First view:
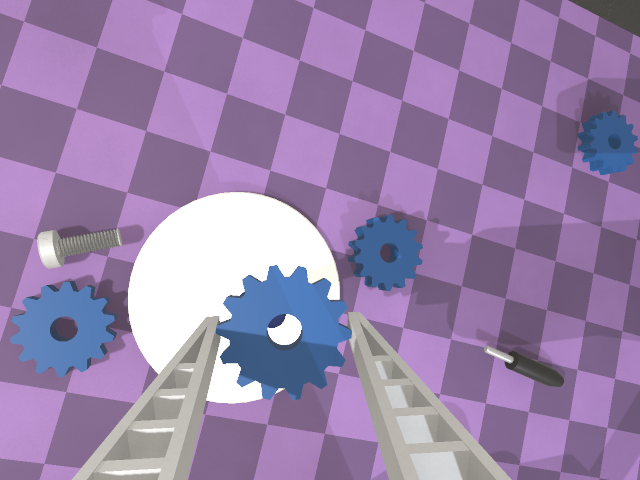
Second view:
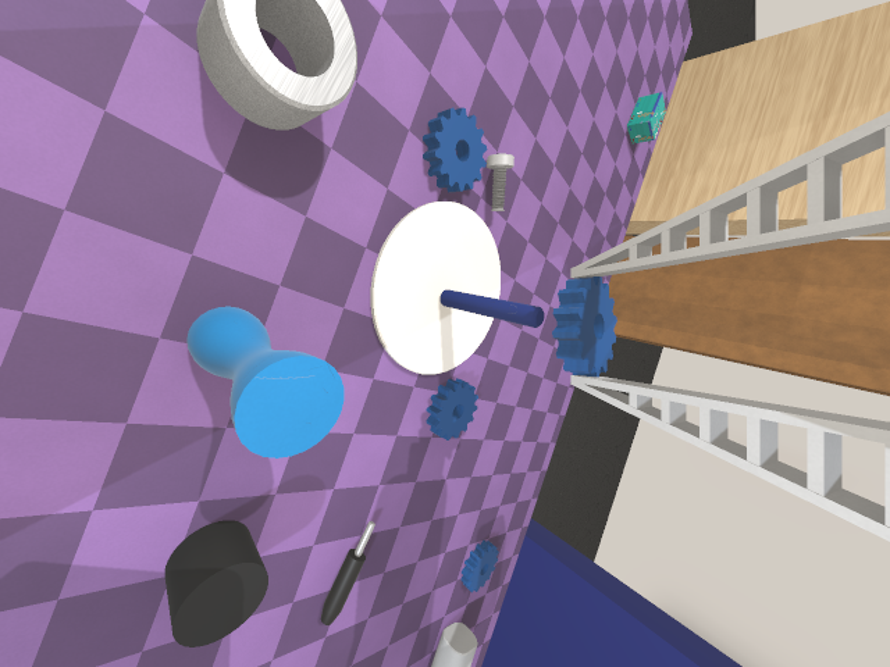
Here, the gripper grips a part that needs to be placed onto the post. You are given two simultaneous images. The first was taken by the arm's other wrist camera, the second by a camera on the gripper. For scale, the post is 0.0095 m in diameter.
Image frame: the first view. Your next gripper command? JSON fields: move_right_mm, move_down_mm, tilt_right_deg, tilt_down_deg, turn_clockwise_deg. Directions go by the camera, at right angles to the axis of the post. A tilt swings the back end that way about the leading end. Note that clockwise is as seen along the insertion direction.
{"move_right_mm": -0.2, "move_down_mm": -2.3, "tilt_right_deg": 12, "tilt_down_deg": 0, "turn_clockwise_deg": 0}
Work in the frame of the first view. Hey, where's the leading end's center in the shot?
(284, 327)
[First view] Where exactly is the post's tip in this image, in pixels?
(273, 314)
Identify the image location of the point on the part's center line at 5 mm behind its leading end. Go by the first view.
(284, 330)
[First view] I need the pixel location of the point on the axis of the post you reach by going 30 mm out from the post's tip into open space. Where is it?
(294, 325)
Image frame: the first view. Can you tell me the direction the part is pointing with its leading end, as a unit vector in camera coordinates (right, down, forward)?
[-0.09, 0.06, 0.99]
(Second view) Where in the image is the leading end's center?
(575, 326)
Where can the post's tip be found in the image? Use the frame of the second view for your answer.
(540, 318)
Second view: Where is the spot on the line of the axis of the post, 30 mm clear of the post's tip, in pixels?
(611, 333)
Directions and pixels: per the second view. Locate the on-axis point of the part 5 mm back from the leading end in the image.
(587, 326)
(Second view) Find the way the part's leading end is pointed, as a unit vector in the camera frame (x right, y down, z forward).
[-0.70, 0.00, 0.71]
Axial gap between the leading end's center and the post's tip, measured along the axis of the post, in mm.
17.0 mm
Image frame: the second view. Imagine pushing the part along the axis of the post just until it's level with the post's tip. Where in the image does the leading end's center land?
(537, 318)
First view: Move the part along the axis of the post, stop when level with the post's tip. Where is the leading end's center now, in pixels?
(273, 321)
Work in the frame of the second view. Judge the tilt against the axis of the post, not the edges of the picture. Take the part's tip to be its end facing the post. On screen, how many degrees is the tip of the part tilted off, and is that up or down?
12°, down
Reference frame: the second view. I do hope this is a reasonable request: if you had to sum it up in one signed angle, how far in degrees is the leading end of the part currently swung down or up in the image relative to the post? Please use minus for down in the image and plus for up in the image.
-12°
